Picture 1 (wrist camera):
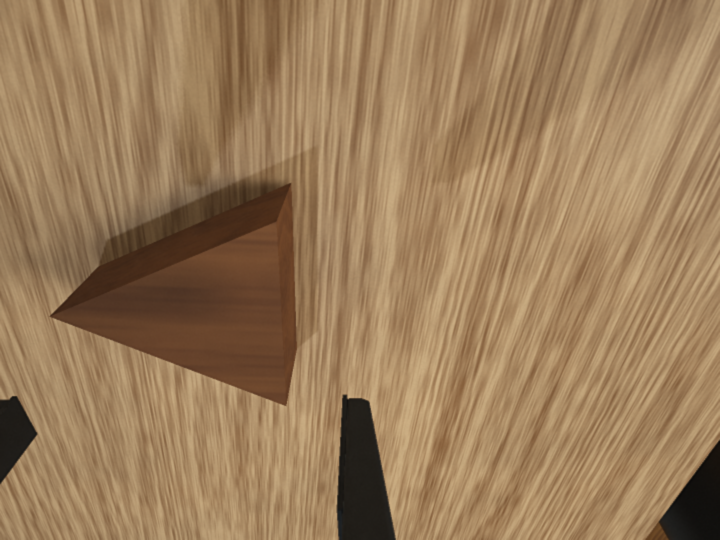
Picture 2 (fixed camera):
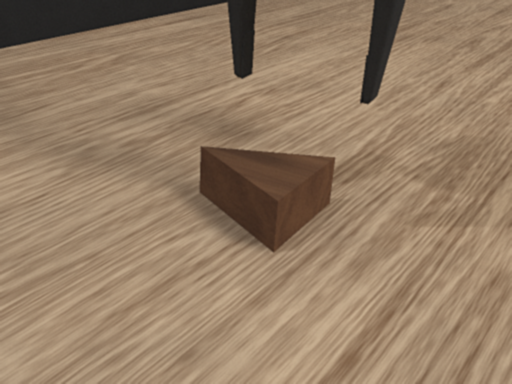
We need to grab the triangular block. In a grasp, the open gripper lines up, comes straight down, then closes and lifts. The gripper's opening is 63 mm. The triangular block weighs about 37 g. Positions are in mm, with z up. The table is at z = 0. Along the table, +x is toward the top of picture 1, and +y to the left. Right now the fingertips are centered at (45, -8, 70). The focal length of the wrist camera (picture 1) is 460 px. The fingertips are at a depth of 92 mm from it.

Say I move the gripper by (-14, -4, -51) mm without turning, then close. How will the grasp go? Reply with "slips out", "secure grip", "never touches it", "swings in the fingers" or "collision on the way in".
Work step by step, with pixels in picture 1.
Open fingertips: (159, 316) and (362, 315)
Their height above the table: 20 mm
Way in: a finger hits the triangular block at (143, 319).
Answer: collision on the way in

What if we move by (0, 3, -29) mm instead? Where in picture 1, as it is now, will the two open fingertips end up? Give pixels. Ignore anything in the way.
(87, 325) and (335, 323)

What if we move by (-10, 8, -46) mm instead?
(112, 317) and (324, 315)
